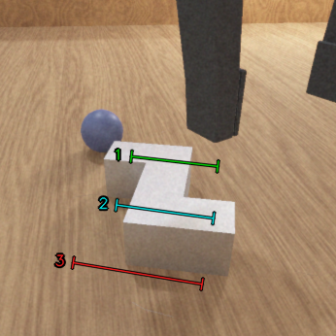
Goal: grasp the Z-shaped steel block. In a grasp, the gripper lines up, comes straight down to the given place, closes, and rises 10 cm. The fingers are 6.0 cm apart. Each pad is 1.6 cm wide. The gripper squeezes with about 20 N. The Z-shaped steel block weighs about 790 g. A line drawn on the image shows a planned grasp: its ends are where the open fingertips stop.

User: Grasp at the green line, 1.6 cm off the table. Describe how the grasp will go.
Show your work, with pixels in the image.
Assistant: Open fingertips: (131, 156) and (217, 166)
Way in: a finger hits the Z-shaped steel block at (125, 145).
Answer: A finger hits the Z-shaped steel block on the way in.
